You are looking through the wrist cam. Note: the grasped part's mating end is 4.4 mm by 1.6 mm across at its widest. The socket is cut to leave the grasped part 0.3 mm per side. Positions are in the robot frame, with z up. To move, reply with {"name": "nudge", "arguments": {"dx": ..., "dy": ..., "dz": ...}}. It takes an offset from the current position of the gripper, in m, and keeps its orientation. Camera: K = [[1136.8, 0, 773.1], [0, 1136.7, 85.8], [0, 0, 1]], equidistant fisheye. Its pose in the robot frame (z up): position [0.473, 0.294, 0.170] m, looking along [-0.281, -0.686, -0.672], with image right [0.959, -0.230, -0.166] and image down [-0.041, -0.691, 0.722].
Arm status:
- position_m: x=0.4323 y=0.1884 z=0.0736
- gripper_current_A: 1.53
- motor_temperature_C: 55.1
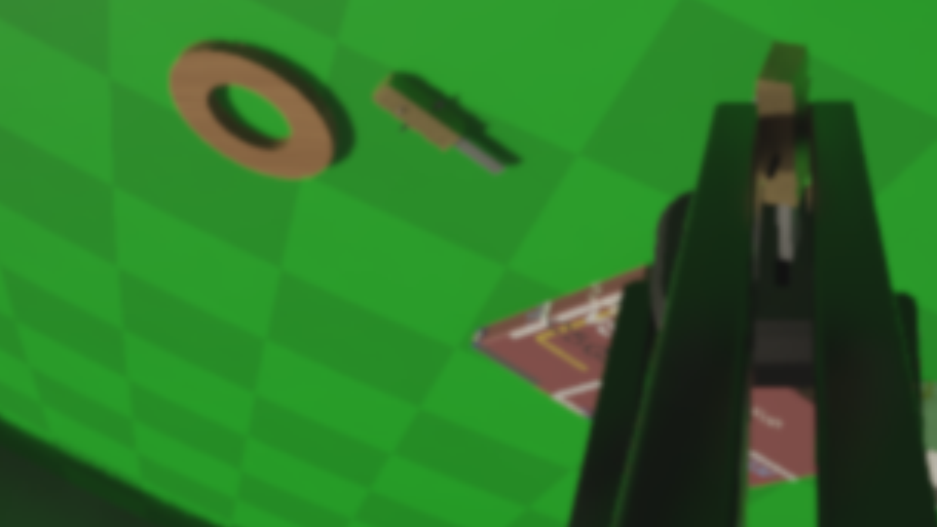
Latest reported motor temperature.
55.1 C

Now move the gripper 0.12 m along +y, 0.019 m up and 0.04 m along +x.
{"name": "nudge", "arguments": {"dx": 0.0400, "dy": 0.1200, "dz": 0.0190}}
